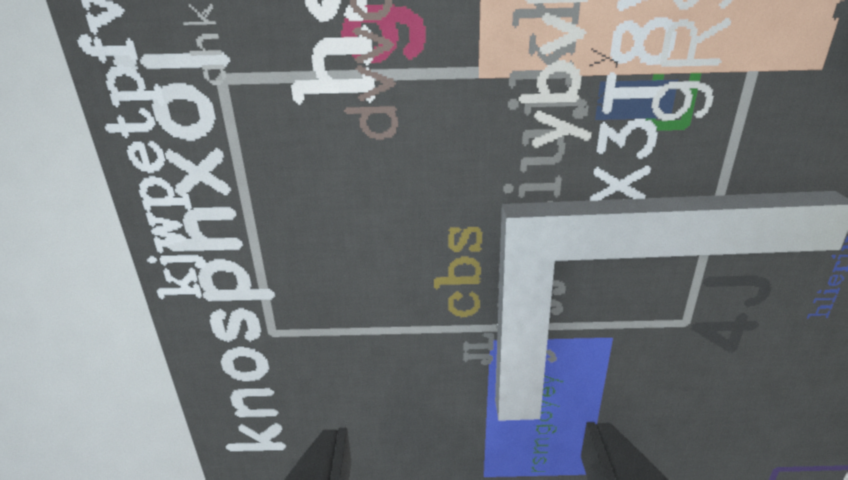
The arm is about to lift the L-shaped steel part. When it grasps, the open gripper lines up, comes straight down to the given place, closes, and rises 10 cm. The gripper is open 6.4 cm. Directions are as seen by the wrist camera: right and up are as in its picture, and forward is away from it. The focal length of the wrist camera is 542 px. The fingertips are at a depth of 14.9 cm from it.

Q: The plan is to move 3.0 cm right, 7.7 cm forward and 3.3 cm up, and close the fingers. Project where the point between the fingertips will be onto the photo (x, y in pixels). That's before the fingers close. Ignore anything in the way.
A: (524, 294)

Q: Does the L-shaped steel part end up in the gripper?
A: Yes.

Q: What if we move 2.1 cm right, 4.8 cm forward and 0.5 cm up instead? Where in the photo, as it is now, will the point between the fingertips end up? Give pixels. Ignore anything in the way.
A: (514, 377)
